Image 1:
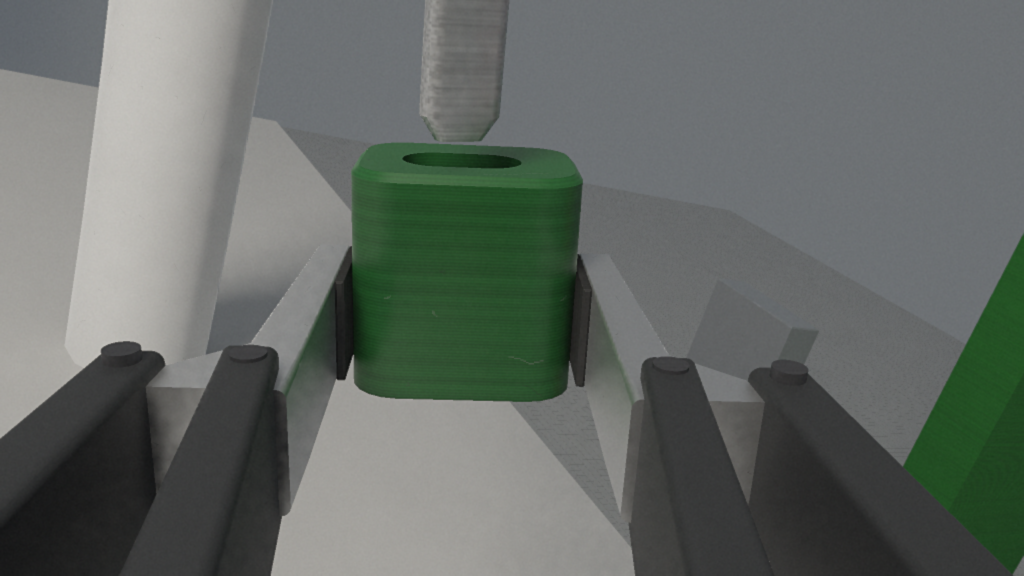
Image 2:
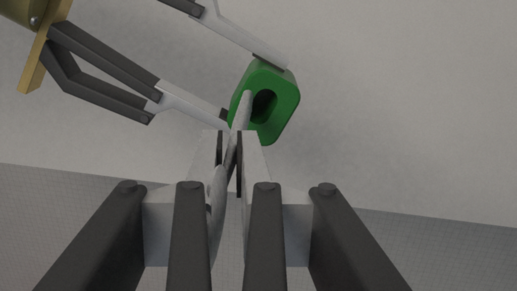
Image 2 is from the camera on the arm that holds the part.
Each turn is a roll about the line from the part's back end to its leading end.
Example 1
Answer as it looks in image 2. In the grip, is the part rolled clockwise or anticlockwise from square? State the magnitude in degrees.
3° clockwise
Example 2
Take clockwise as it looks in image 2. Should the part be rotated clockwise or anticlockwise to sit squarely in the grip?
Anticlockwise
